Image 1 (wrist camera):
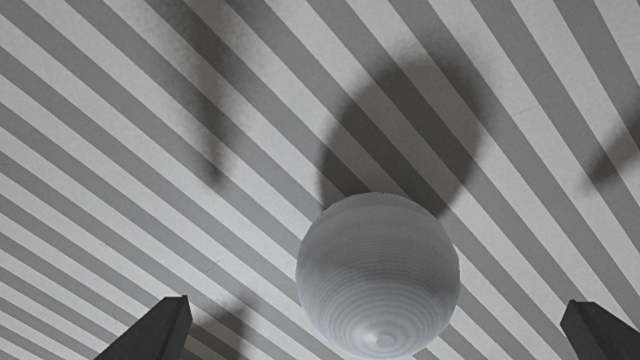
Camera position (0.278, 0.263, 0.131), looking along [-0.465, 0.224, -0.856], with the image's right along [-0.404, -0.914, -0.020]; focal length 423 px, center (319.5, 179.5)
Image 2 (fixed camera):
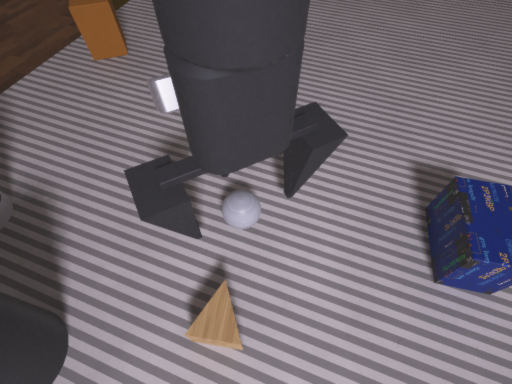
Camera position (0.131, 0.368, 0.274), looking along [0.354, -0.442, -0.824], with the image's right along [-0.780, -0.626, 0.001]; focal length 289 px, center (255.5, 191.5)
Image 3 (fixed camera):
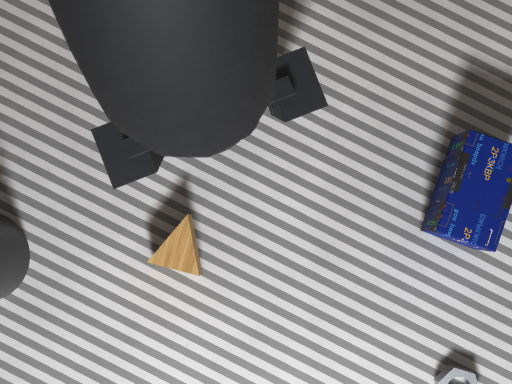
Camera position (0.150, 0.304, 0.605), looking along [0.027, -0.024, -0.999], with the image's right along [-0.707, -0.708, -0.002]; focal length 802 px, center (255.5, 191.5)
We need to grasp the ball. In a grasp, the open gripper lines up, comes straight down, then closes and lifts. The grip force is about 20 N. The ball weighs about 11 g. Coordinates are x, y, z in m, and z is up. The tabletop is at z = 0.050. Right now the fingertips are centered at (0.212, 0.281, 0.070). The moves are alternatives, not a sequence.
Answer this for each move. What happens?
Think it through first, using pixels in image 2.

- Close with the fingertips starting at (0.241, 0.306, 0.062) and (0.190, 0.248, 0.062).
Open fingertips: (199, 219) and (289, 206)
Their height above the table: 0.012 m
Way in: clear.
The fingers overlap it by 0.021 m from their tips.
Width at the pads: 0.032 m
Once gripped, the pads press on it head-on.
Weight: about 11 g
Center of mass: (241, 209), 0.002 m horizontally from the middle of where it's gripped
The pads can hold that.
Answer: It's held firmly, and lifts cleanly.

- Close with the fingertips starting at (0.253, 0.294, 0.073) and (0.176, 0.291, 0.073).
Open fingertips: (197, 195) and (273, 246)
Their height above the table: 0.023 m
Way in: clear.
The fingers overlap it by 0.006 m from their tips.
They meet a corner or a slope.
That's too steep for friction to hold.
Answer: It slips out as the fingers close.

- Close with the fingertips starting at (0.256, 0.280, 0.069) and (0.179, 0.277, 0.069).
Open fingertips: (206, 186) and (280, 233)
Their height above the table: 0.019 m
Way in: clear.
The fingers overlap it by 0.014 m from their tips.
Width at the pads: 0.031 m
Once gripped, the pads press on it about 10° from head-on.
Weight: about 11 g
Center of mass: (241, 209), 0.000 m horizontally from the middle of where it's gripped
The pads can hold that.
Answer: It's held firmly, and lifts cleanly.

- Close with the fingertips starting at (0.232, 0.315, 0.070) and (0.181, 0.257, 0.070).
Open fingertips: (197, 228) and (292, 214)
Their height above the table: 0.020 m
Way in: clear.
The fingers overlap it by 0.010 m from their tips.
They only catch its edge, so the first finger pushes it aside.
Answer: A finger catches its edge, and pushes it aside.

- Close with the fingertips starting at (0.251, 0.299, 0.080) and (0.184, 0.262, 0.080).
Open fingertips: (192, 195) and (287, 210)
Their height above the table: 0.030 m
Way in: clear.
The fingers overlap it by 0.002 m from their tips.
They meet a corner or a slope.
That's too steep for friction to hold.
Answer: It slips out of the fingers as they lift.

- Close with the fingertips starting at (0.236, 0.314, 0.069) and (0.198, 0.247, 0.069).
Open fingertips: (194, 225) and (282, 196)
Their height above the table: 0.019 m
Way in: clear.
The fingers overlap it by 0.014 m from their tips.
Width at the pads: 0.031 m
Once gripped, the pads press on it about 10° from head-on.
Weight: about 11 g
Center of mass: (241, 209), 0.002 m horizontally from the middle of where it's gripped
The pads can hold that.
Answer: It's held firmly, and lifts cleanly.

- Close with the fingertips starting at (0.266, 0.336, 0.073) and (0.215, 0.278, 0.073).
Open fingertips: (147, 221) and (244, 207)
Their height above the table: 0.023 m
Way in: a finger hits the ball at (243, 198).
Answer: A finger hits the ball on the way in.

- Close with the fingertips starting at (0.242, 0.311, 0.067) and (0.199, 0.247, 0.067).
Open fingertips: (193, 220) and (281, 196)
Their height above the table: 0.017 m
Way in: clear.
The fingers overlap it by 0.016 m from their tips.
Width at the pads: 0.032 m
Once gripped, the pads press on it about 10° from head-on.
Weight: about 11 g
Center of mass: (241, 209), 0.001 m horizontally from the middle of where it's gripped
The pads can hold that.
Answer: It's held firmly, and lifts cleanly.
